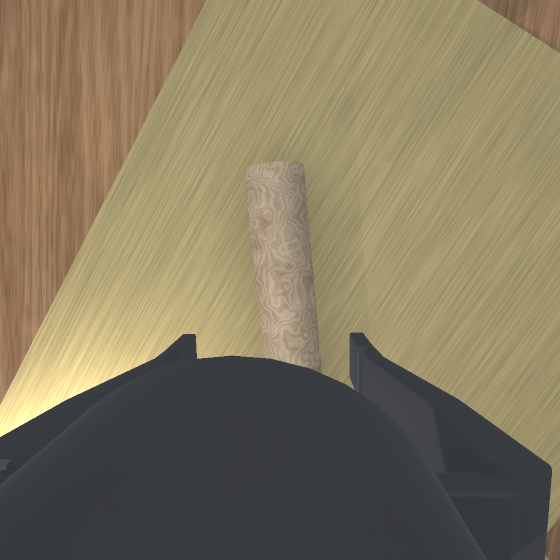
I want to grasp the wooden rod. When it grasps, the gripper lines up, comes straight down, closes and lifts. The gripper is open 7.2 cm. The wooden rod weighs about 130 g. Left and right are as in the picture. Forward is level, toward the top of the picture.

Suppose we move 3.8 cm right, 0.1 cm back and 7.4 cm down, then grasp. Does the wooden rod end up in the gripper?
No
